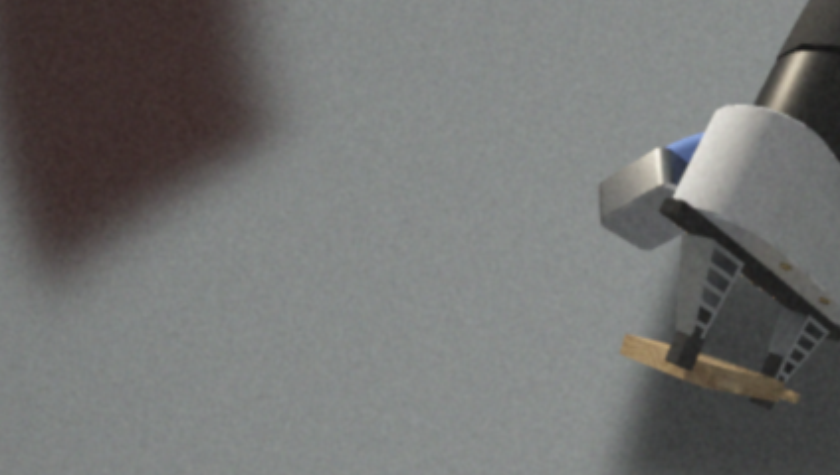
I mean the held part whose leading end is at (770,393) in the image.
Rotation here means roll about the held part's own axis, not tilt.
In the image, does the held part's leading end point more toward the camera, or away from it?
Toward
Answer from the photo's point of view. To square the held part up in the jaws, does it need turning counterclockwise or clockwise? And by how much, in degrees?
Clockwise, 9.0°
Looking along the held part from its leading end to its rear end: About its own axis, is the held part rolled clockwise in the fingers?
No
